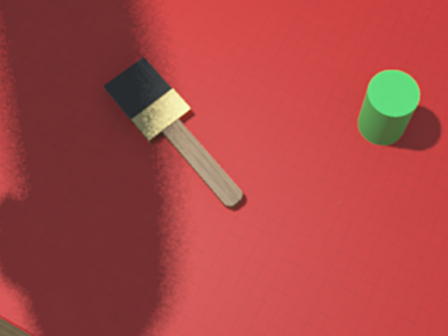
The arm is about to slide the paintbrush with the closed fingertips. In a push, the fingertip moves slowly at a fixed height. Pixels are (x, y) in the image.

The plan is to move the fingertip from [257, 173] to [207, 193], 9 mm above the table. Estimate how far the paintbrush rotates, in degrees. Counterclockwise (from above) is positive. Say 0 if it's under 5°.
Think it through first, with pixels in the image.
In the image, it goes mostly left.
The center of mass is at [168, 123].
The push's line passes below the center of mass.
Pushing left, below the center of mass, turns it clockwise.
Answer: -15
